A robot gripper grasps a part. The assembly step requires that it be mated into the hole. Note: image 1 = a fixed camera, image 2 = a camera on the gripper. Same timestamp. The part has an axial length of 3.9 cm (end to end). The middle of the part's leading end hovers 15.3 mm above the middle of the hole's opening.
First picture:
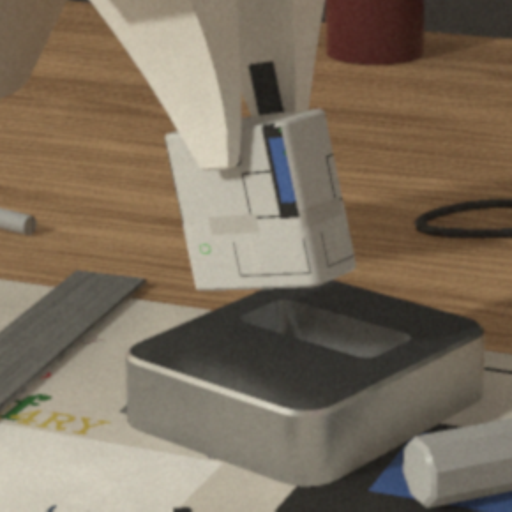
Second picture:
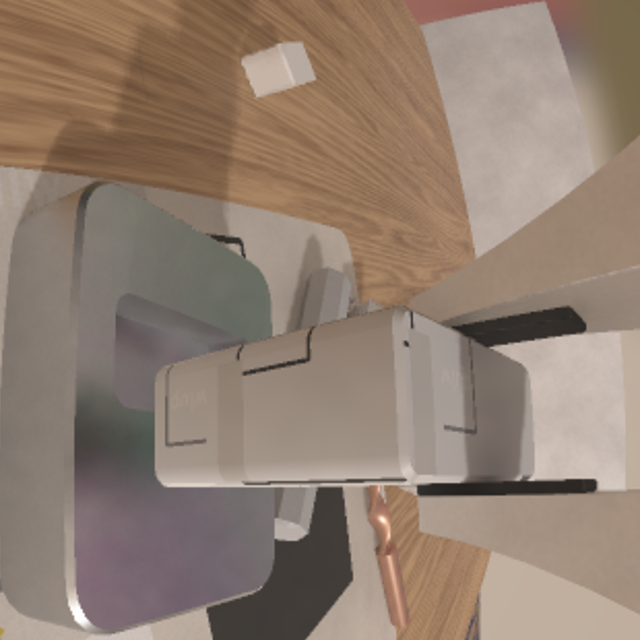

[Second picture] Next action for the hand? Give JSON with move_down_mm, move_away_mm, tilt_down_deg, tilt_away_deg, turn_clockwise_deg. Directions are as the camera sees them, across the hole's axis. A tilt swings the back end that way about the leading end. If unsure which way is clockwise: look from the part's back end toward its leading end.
{"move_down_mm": -12.4, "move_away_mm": 6.7, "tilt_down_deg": 3, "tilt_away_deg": 15, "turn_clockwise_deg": 0}
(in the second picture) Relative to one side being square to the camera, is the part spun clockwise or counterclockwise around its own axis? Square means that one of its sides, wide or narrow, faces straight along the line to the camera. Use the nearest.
clockwise
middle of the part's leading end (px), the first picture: (275, 280)
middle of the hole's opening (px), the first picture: (324, 327)
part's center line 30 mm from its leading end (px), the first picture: (250, 159)
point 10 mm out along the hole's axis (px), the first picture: (324, 289)
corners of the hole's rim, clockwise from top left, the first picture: (234, 318), (282, 297), (415, 336), (368, 359)
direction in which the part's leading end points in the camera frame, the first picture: [0.21, 0.98, 0.06]
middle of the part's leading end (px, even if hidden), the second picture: (254, 433)
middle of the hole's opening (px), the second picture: (193, 367)
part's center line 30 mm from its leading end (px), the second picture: (420, 416)
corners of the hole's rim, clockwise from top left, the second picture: (117, 288), (250, 341), (251, 428), (113, 405)
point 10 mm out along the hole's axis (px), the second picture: (239, 360)
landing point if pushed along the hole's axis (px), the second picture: (179, 438)
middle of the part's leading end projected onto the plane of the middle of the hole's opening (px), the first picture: (276, 339)
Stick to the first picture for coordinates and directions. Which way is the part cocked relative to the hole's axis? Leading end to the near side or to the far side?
near side
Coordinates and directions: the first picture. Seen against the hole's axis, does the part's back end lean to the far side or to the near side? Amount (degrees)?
far side, 10 deg
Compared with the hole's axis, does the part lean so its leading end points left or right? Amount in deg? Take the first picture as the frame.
right, 12 deg
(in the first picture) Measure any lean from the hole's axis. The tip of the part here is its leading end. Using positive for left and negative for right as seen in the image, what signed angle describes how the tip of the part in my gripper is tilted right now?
-12°
